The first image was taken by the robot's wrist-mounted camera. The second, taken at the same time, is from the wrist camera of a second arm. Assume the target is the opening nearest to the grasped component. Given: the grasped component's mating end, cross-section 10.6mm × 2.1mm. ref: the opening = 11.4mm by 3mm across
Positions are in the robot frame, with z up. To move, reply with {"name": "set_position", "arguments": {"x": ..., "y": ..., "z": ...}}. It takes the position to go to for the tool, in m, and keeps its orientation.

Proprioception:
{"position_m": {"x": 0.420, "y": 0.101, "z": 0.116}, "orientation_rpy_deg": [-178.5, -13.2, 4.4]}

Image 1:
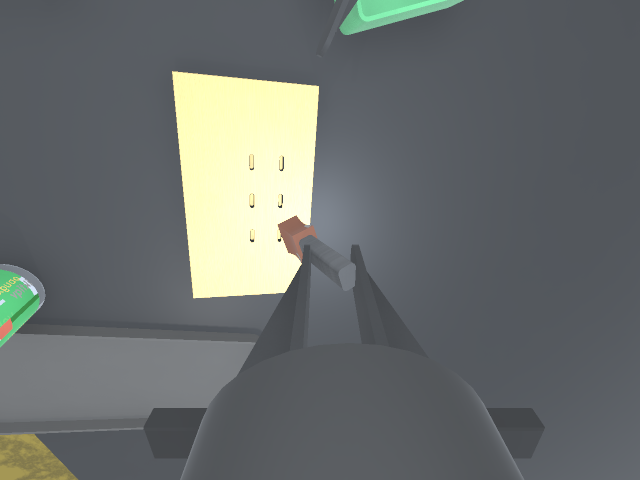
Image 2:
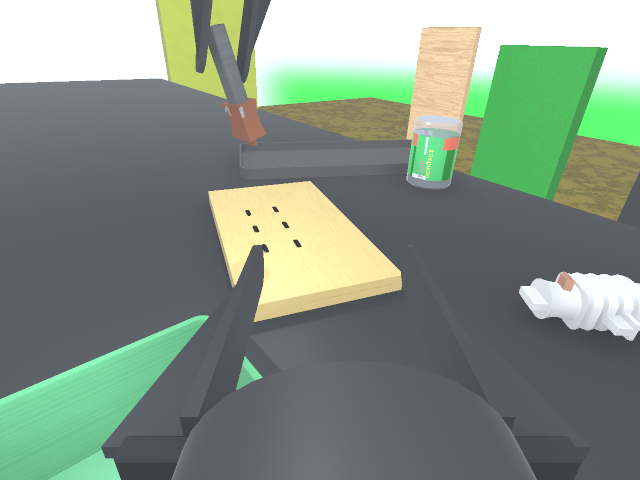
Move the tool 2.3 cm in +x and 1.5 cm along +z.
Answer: {"name": "set_position", "arguments": {"x": 0.443, "y": 0.101, "z": 0.131}}
